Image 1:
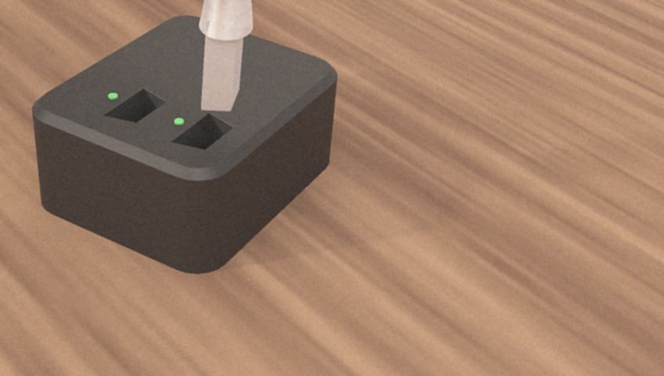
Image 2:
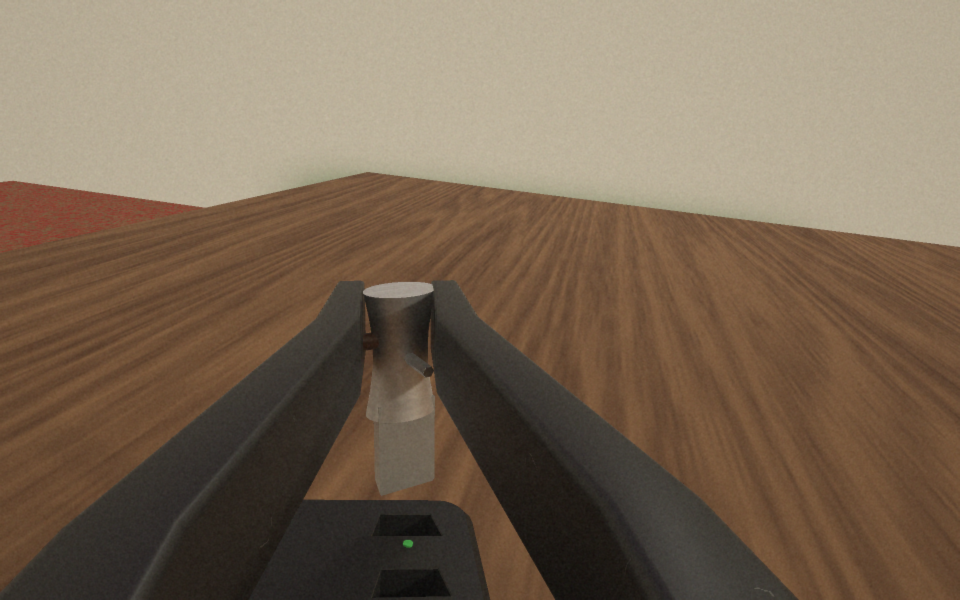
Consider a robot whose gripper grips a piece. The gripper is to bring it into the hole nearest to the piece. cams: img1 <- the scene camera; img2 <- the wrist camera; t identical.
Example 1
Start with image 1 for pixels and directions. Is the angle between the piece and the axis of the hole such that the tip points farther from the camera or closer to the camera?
Closer
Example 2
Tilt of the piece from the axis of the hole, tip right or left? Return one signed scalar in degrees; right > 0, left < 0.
-3
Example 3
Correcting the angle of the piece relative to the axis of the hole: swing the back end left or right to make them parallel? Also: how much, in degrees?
3° left
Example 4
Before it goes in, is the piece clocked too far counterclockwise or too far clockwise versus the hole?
counterclockwise
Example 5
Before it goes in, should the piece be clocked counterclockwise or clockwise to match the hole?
clockwise
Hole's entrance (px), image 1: (204, 132)
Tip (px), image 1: (220, 99)
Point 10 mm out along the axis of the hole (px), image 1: (205, 92)
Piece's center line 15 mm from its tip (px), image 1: (225, 34)
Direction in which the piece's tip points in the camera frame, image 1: [-0.12, 0.85, 0.52]
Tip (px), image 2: (401, 481)
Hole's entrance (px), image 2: (406, 524)
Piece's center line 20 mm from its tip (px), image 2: (400, 396)
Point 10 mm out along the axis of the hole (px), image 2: (409, 483)
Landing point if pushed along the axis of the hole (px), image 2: (398, 516)
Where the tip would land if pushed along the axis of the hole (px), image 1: (220, 133)
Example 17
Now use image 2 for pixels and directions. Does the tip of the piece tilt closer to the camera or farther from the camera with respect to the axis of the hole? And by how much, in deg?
0°
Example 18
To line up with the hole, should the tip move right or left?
Right
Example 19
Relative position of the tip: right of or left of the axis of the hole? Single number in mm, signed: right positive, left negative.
-2
